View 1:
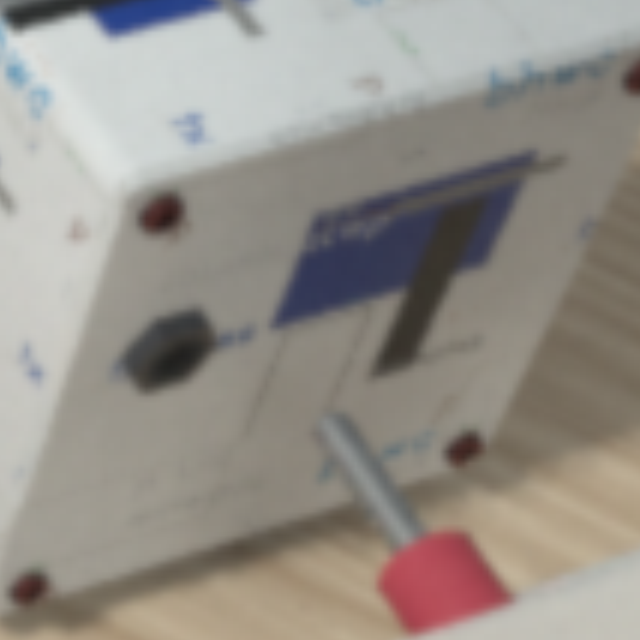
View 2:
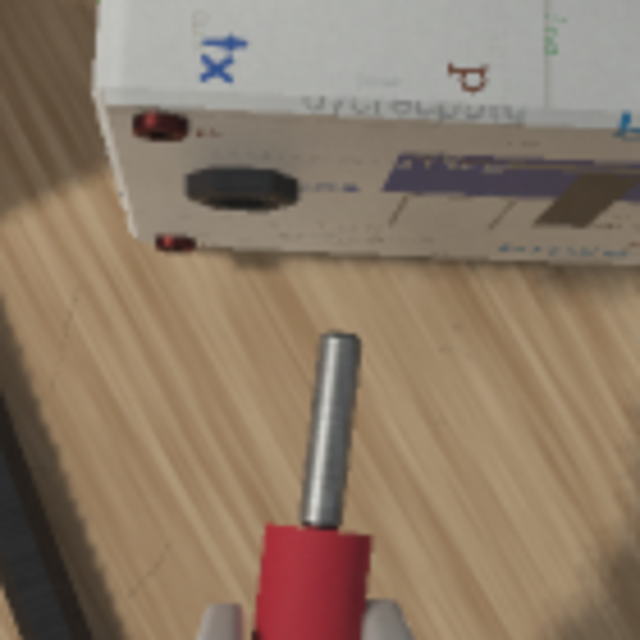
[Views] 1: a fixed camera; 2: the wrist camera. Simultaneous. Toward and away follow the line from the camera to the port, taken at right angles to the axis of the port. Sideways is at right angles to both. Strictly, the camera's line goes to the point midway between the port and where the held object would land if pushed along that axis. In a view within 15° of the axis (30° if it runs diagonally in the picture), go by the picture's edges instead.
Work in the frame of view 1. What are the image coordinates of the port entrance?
(177, 361)
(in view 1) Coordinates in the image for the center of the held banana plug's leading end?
(327, 421)
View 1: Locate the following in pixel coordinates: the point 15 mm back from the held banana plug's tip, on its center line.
(407, 539)
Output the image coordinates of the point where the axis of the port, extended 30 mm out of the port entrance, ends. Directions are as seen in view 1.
(351, 589)
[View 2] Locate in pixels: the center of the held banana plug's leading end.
(341, 334)
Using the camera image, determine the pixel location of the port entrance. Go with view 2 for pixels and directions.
(241, 202)
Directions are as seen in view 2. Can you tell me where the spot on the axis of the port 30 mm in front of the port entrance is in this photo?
(225, 529)
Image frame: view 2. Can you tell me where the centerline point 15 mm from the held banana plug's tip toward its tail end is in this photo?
(323, 496)
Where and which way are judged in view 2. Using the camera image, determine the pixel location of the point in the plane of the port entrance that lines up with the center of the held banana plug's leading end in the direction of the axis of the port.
(346, 208)
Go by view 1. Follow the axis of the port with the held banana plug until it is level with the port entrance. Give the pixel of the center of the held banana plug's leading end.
(260, 336)
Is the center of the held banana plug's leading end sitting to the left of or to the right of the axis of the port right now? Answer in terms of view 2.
right
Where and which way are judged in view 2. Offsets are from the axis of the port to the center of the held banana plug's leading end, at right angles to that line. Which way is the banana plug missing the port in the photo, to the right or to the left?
It's missing it to the right.
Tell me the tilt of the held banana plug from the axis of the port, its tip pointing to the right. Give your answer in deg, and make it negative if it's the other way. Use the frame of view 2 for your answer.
4
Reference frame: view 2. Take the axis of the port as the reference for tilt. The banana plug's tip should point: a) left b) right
a
